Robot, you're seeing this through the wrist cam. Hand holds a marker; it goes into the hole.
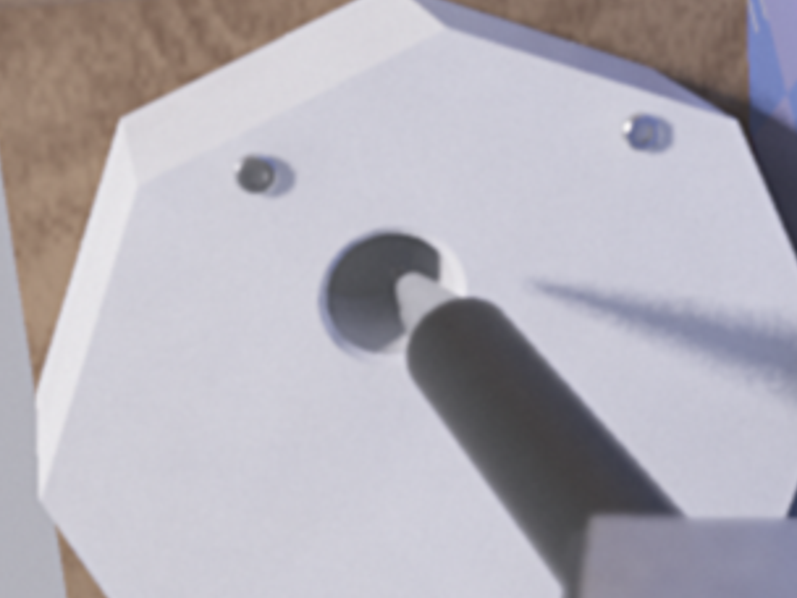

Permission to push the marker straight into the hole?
Not yet. Swing the marker's rear end 6° left and 5° up in the image, pivoting on its leading end. Shift the marker 7 mm down in the image. Then slide it straight in.
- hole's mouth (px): (393, 296)
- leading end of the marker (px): (397, 270)
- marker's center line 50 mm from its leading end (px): (567, 481)
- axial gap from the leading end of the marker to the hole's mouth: 10 mm
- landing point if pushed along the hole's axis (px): (379, 243)
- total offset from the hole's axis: 7 mm
